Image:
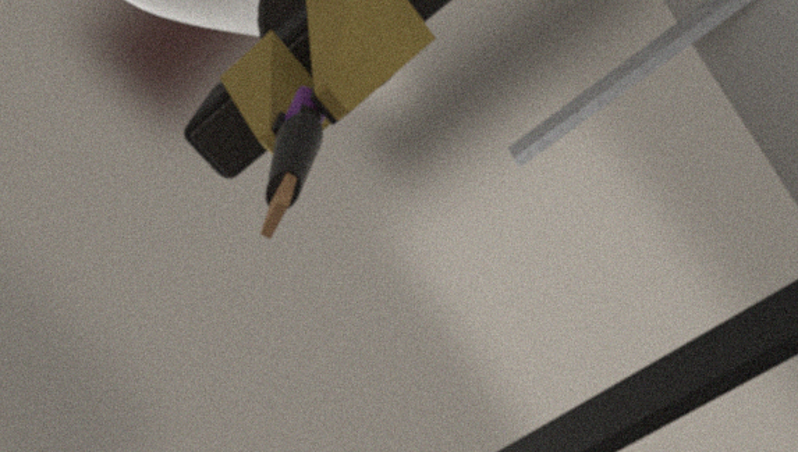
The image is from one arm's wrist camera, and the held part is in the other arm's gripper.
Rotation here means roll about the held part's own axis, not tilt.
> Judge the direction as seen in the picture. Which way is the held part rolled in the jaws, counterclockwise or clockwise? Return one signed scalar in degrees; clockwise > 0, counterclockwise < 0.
-22
